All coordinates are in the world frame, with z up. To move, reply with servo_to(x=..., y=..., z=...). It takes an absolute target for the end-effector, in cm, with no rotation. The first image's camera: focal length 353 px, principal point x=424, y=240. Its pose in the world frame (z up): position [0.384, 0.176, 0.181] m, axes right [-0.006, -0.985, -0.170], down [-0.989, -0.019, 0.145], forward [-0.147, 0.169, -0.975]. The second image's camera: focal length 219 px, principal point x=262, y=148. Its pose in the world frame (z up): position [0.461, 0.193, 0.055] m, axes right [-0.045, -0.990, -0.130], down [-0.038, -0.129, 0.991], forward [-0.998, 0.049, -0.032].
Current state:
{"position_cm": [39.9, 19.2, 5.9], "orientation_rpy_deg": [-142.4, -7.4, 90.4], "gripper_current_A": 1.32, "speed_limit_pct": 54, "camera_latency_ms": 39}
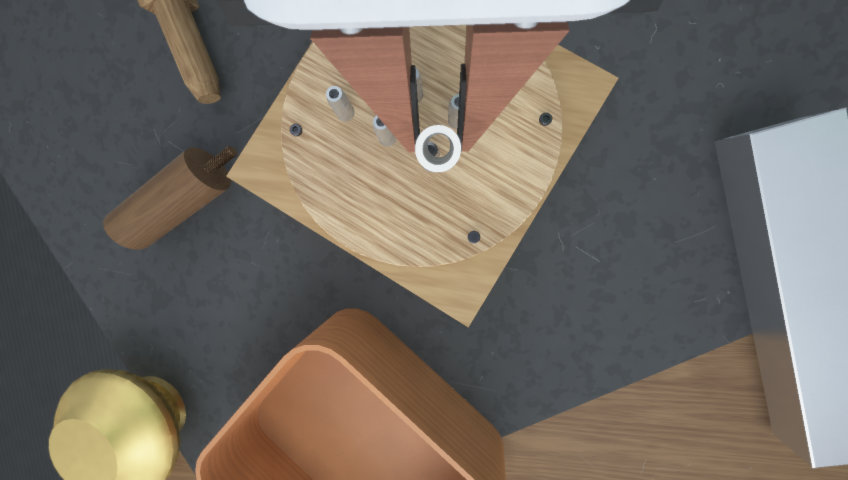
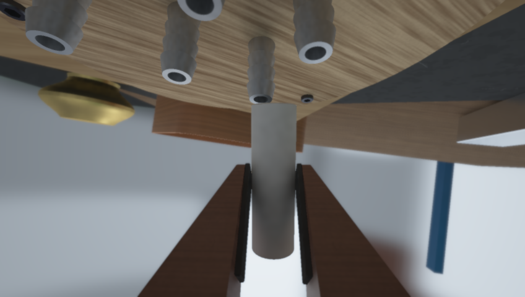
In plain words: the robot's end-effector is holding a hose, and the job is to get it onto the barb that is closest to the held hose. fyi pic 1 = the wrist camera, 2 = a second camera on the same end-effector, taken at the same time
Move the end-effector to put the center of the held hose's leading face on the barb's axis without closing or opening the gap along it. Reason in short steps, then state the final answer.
Now at [39.9, 19.2, 5.9]
Move by [-0.1, 0.4, 0.1]
x: 39.9 - 0.1 = 39.8
y: 19.2 + 0.4 = 19.6
z: 5.9 + 0.1 = 6.0
So: servo_to(x=39.8, y=19.6, z=6.0)

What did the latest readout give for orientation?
[-142.4, -7.4, 90.4]
